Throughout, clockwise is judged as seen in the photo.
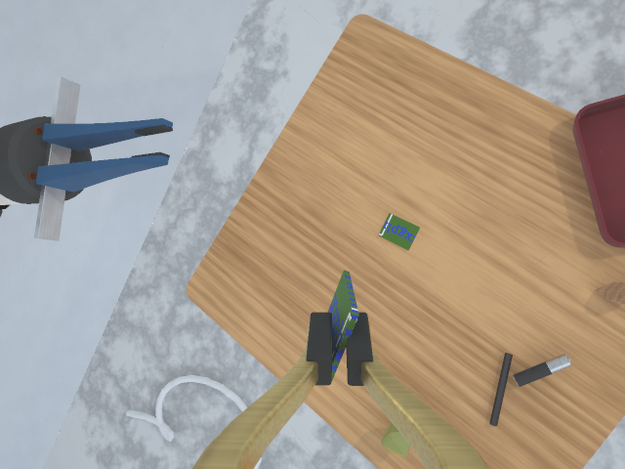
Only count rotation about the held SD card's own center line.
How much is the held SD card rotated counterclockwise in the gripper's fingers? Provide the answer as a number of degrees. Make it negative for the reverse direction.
-20
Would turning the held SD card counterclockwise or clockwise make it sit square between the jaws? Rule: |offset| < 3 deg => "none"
Counterclockwise
